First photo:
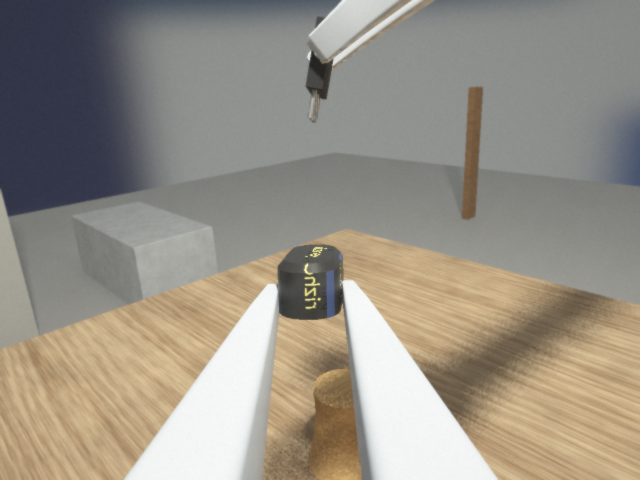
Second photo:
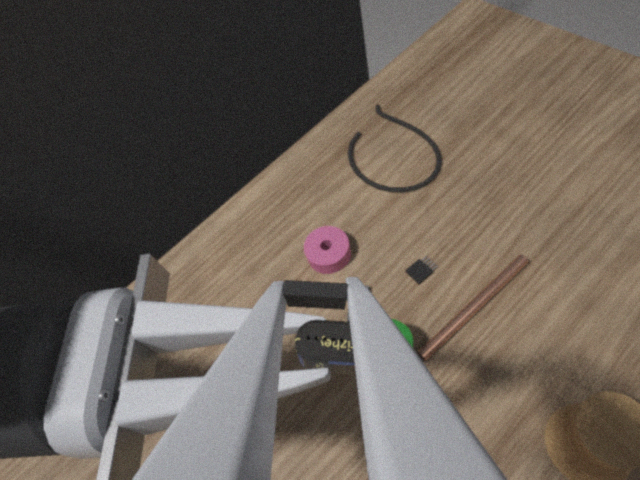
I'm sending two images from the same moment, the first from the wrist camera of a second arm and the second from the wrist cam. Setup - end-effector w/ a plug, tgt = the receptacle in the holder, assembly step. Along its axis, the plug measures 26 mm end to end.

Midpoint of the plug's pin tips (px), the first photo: [312, 120]
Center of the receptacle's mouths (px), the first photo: [309, 255]
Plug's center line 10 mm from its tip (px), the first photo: [318, 84]
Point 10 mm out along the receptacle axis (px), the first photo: [308, 222]
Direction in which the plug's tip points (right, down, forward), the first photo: [-0.17, 0.97, 0.16]
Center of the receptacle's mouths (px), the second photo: [325, 338]
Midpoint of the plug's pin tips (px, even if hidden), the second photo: [317, 306]
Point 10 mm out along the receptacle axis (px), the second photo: [324, 330]
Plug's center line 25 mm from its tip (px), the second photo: [315, 289]
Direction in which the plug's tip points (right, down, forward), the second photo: [0.01, 0.33, 0.95]
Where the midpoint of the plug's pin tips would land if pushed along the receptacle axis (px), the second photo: [321, 343]
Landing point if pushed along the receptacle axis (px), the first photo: [315, 256]
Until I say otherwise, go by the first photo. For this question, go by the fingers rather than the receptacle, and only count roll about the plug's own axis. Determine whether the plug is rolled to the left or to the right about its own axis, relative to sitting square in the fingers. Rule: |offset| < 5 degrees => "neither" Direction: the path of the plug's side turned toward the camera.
Left
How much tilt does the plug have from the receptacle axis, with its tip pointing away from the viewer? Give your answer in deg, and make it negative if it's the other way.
-1
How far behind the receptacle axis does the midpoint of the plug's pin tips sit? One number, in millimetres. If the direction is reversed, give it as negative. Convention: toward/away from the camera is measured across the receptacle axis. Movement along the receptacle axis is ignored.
-1.6
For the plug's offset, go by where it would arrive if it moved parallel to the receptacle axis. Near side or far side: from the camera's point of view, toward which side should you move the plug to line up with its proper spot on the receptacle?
Far side
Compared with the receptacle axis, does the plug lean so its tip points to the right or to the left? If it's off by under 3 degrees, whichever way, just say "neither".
Left
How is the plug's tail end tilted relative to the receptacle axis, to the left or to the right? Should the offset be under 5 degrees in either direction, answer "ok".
Right
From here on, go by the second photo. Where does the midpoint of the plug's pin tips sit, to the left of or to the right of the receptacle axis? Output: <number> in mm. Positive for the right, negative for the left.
-1.7
